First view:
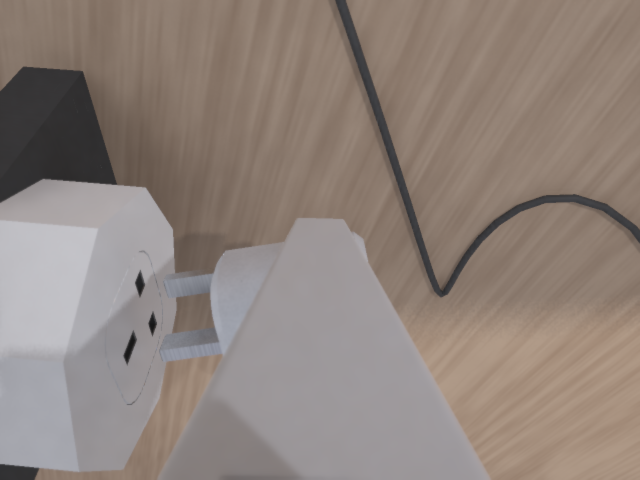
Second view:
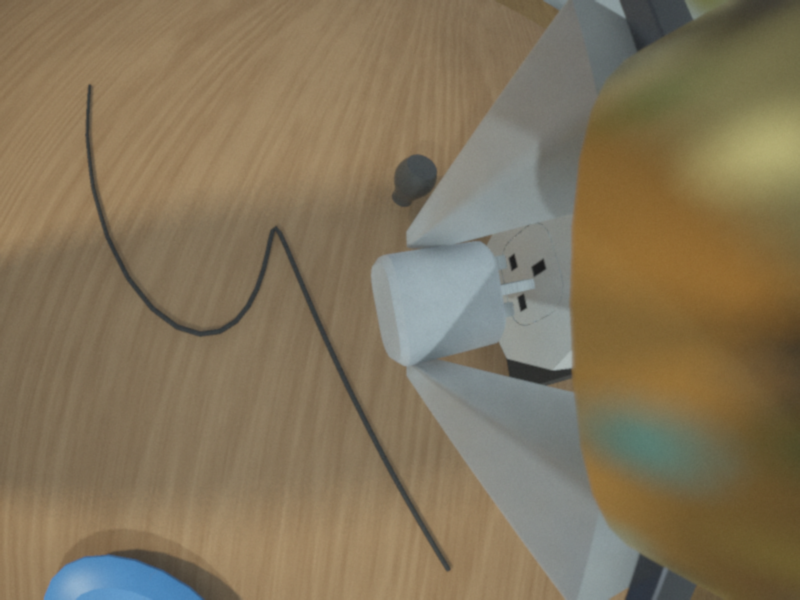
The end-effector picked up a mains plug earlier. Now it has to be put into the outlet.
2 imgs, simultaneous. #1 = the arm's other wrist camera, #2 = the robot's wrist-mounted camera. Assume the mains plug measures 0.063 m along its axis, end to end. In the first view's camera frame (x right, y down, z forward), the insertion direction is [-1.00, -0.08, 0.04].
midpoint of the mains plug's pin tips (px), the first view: [168, 333]
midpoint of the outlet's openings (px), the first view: [137, 327]
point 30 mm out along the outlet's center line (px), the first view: [229, 336]
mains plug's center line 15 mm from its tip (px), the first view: [217, 326]
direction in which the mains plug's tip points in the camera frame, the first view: [-0.99, 0.15, 0.05]
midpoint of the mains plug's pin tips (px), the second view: [519, 284]
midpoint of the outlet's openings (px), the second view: [529, 274]
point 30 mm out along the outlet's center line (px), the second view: [478, 270]
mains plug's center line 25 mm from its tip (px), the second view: [471, 294]
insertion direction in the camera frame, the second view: [0.93, 0.03, 0.37]
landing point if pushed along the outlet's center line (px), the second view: [541, 285]
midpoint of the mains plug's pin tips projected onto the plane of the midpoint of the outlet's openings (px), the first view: [124, 329]
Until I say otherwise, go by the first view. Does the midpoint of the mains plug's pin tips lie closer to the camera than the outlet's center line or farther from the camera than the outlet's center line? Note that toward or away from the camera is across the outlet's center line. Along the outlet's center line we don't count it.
closer
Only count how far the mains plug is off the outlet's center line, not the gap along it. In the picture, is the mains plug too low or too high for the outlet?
It's too low in the picture.
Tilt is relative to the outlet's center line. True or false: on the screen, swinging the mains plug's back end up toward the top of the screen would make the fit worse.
True
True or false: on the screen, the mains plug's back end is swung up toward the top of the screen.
True
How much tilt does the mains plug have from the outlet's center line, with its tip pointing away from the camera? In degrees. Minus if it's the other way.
3
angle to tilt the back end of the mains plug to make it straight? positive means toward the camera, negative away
-3°
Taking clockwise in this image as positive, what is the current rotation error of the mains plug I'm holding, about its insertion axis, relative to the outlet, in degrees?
+20°
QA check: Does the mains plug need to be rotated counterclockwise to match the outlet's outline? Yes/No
Yes
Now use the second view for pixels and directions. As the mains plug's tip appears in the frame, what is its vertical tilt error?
Tip tilted up
